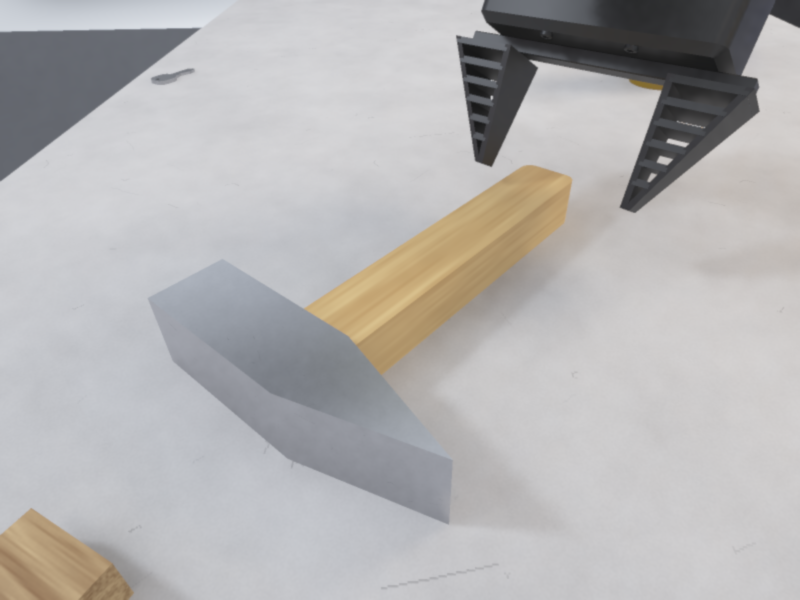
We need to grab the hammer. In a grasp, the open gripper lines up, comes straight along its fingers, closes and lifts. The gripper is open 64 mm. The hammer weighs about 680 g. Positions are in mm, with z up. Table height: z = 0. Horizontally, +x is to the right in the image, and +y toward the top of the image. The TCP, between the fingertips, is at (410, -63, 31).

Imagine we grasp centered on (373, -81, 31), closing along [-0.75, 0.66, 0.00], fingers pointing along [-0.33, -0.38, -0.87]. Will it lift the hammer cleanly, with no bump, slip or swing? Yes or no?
No
